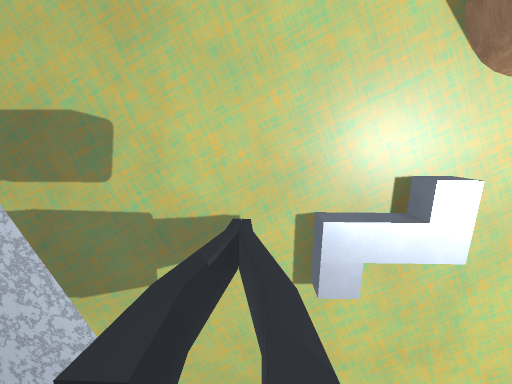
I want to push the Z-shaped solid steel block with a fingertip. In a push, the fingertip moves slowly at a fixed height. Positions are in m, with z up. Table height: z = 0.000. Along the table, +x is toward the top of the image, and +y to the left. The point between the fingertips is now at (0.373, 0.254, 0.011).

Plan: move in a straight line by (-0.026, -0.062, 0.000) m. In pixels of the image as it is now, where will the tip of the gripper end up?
(332, 271)

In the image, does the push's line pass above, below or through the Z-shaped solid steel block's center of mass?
Below it

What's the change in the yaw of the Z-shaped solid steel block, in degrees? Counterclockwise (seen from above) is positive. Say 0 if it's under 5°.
10
